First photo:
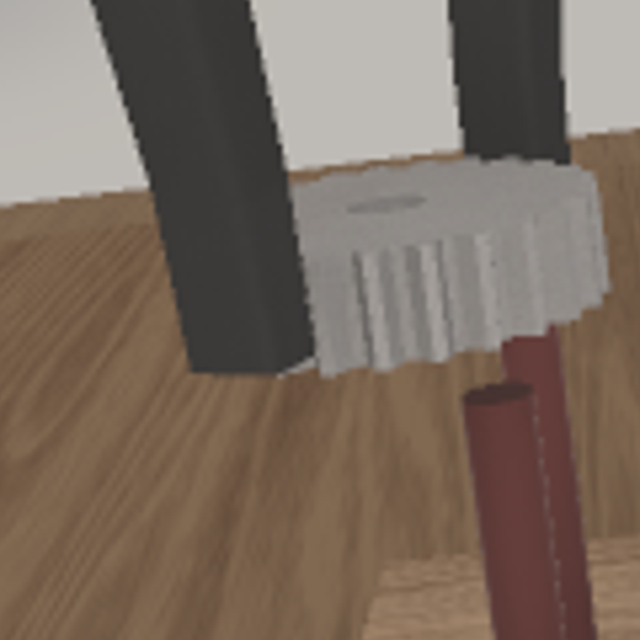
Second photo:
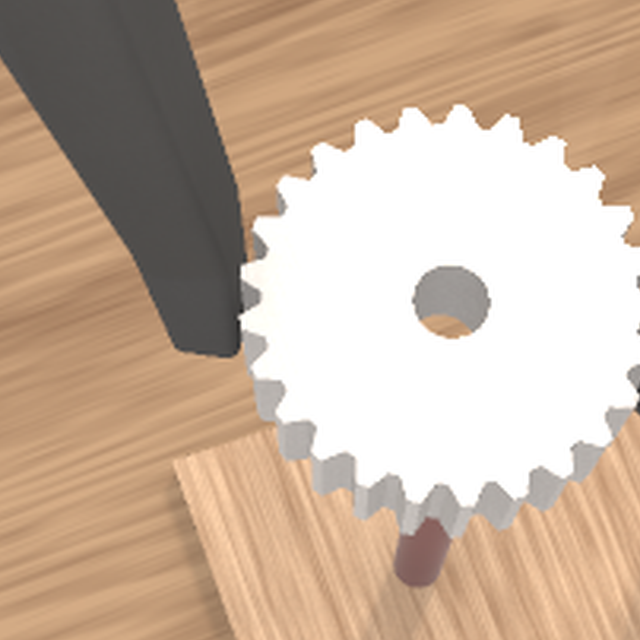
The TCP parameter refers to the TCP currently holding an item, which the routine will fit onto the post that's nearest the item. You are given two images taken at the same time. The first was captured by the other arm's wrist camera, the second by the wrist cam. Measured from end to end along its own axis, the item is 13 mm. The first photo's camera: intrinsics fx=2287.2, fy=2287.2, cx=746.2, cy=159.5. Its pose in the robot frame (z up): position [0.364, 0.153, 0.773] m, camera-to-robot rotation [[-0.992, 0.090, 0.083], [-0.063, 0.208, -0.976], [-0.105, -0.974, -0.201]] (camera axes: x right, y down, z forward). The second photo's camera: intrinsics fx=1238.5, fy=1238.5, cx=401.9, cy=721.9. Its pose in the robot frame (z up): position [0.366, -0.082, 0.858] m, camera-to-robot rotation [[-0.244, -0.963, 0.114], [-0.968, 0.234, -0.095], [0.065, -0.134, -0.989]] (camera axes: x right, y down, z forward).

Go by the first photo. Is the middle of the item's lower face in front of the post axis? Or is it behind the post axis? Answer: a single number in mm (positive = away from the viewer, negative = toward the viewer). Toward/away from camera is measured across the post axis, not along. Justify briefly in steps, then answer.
The first photo: bottom at [401, 311], post at [497, 393]
The second photo: bottom at [441, 349], post at [450, 453]
Let g be the gap along the axis, d the offset away from the first photo's camera, and s the offset to the right in the first photo
s ≈ -10.1 mm
In the first photo it looks 11.6 mm out along the axis: 0.96 g + 0.29 d + 0.01 s = 11.6
In the second photo it looks -5.1 mm across the axis (right is positive): 0.73 d + 0.69 s = -5.1
Solving: g = 11.4 mm, d = 2.6 mm
Answer: 2.6
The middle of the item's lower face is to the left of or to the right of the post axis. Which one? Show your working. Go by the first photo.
Bottom at [401, 311], post at [497, 393]
Gap along the axis ≈ 11.4 mm
Pushed straight on, it lands at [414, 399]
Its miss has a component of 82.9 px to the left
Scale that way ≈ 8.2 px/mm
Offset = 82.9 / 8.2 = 10.1 mm
Answer: Left
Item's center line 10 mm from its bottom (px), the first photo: [390, 232]
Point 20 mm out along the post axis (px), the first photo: [476, 236]
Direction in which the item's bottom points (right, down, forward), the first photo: [0.10, 0.97, 0.20]
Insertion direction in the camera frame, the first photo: [0.10, 0.97, 0.20]
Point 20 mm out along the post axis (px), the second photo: [466, 397]
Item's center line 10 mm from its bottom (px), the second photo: [448, 314]
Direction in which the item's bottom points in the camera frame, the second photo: [-0.06, 0.13, 0.99]
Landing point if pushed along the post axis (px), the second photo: [433, 384]
